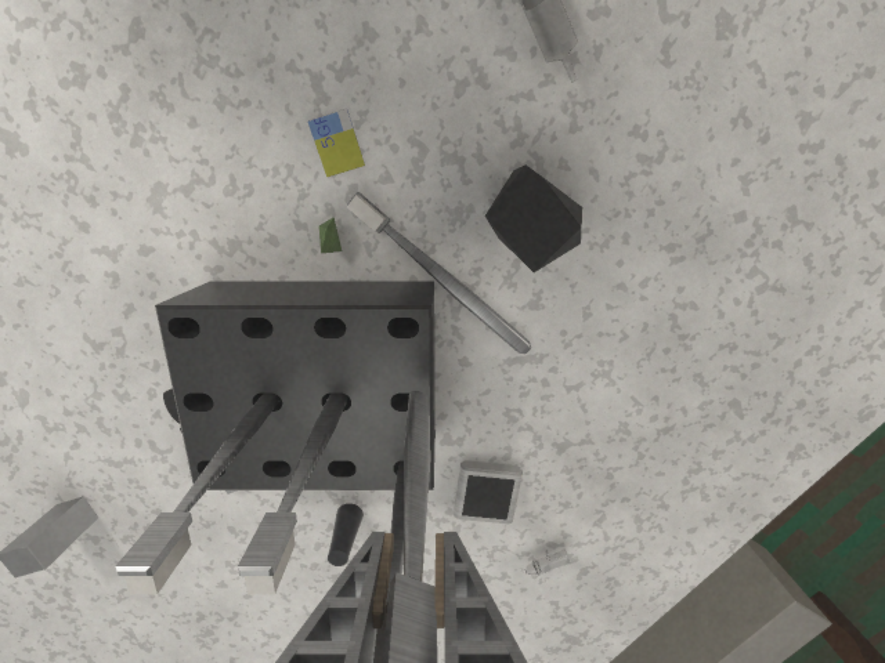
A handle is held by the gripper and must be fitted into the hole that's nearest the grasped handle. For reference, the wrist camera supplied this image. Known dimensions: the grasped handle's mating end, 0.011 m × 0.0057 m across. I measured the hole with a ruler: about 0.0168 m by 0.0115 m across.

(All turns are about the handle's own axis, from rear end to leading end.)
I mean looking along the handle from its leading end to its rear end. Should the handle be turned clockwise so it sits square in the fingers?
yes
